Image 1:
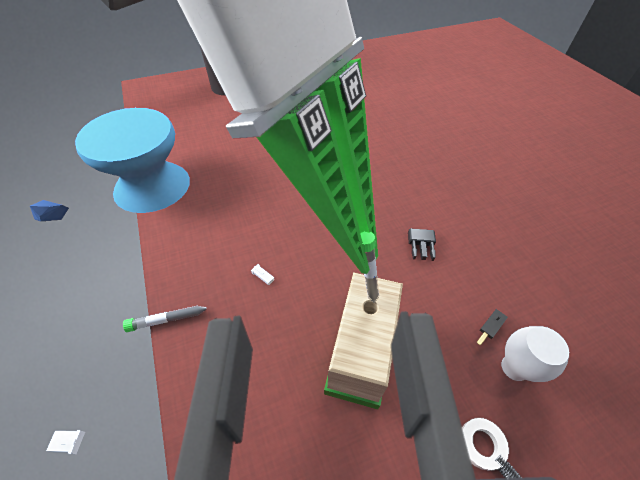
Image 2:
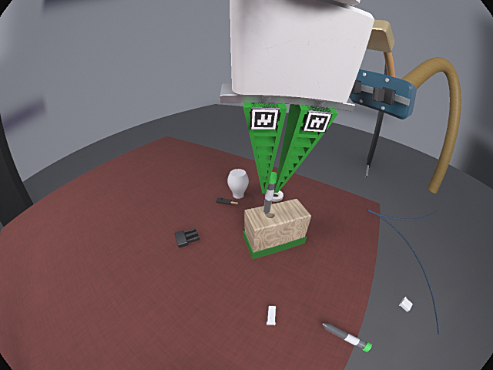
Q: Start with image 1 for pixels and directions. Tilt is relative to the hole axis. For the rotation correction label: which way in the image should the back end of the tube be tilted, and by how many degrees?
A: Right, 12°
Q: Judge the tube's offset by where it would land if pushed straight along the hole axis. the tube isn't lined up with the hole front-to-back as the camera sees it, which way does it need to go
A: forward, toward the camera
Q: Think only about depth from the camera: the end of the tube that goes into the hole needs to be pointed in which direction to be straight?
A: Away from the camera
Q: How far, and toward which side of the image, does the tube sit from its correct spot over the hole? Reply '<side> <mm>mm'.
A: right 1mm
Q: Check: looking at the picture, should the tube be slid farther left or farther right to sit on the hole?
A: Farther left
